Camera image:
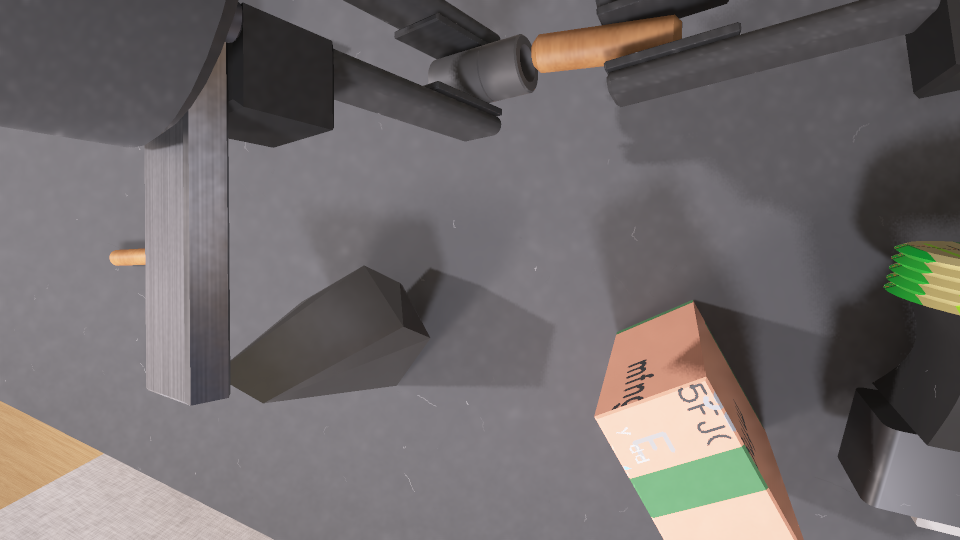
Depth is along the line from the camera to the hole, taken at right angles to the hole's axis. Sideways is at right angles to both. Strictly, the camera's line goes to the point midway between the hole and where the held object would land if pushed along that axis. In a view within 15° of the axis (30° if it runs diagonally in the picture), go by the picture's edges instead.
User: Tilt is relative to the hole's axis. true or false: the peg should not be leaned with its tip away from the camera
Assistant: false
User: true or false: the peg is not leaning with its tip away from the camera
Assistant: true
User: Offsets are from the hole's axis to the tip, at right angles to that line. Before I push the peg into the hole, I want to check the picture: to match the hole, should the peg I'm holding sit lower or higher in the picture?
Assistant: lower
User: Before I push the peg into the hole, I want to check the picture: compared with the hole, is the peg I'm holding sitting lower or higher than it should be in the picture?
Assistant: higher
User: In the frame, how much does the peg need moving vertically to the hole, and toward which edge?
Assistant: 1.4 mm, toward the bottom edge
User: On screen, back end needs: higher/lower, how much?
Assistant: Higher, 7.4°
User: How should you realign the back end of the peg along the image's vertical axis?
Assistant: Tilt it up
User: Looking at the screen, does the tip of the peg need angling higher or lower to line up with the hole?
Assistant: Lower
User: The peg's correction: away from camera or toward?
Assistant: Away from the camera.
